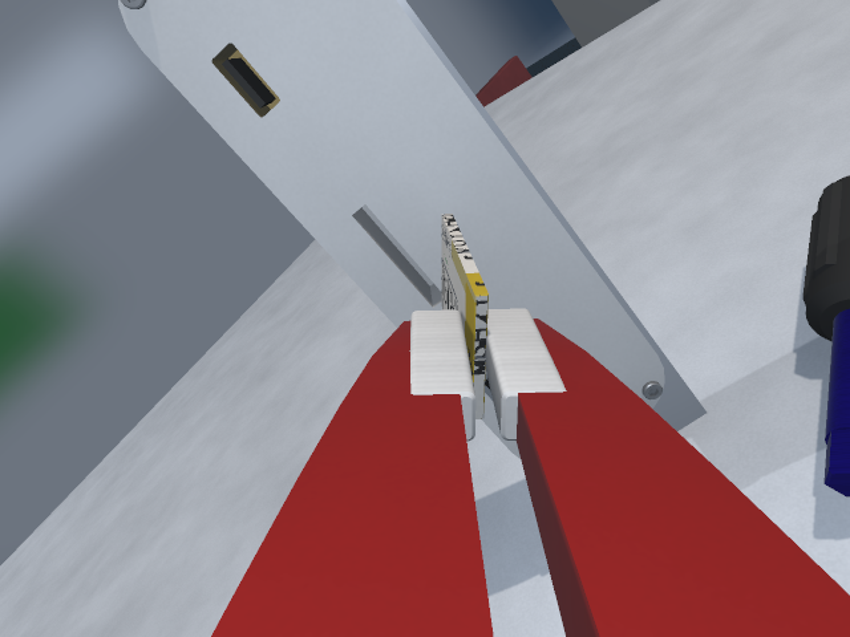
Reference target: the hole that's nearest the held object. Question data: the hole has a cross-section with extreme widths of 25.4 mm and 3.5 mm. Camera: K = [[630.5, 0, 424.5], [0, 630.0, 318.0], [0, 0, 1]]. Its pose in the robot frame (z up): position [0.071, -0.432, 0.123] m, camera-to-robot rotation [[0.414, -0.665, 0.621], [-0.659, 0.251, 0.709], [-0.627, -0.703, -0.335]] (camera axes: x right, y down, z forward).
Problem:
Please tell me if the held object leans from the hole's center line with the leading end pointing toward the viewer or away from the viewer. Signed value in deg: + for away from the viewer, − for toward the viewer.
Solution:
-8
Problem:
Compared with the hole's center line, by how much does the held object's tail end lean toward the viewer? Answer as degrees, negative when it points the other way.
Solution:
-8
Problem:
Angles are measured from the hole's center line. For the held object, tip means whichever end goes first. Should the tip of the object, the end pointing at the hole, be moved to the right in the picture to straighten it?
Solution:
Yes
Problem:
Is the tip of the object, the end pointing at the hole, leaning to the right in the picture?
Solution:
No
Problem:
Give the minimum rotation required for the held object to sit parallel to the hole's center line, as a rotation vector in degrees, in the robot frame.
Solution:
[-5, 8, 1]
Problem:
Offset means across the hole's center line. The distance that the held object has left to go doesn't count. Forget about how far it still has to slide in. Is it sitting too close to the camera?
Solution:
No
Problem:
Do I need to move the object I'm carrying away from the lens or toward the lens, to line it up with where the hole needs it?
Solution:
I need to move it toward the lens.
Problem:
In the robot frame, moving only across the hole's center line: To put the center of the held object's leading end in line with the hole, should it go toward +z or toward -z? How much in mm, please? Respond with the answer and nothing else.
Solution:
+z, 7 mm
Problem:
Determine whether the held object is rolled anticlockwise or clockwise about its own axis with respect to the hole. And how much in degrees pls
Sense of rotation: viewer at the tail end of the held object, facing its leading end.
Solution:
clockwise, 37°
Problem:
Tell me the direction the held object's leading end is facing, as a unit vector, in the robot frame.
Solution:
[0.81, 0.56, 0.16]
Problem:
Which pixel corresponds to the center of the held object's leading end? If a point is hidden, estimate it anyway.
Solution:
(446, 269)
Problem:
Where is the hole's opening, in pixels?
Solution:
(400, 257)
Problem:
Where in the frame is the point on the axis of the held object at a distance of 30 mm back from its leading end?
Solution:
(477, 354)
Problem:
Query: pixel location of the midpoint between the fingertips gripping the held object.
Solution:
(470, 328)
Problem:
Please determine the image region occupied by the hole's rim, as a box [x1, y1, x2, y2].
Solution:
[351, 204, 446, 307]
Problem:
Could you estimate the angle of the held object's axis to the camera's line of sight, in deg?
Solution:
29°
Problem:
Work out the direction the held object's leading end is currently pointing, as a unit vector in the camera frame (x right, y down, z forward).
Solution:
[-0.13, -0.52, 0.85]
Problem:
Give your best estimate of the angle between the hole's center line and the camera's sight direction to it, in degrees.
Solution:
18°
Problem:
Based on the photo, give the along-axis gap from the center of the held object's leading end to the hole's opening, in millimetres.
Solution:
2 mm
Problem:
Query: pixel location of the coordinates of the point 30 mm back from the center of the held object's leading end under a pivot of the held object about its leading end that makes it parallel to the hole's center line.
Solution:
(460, 332)
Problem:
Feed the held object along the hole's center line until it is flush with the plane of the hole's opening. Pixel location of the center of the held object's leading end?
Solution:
(446, 266)
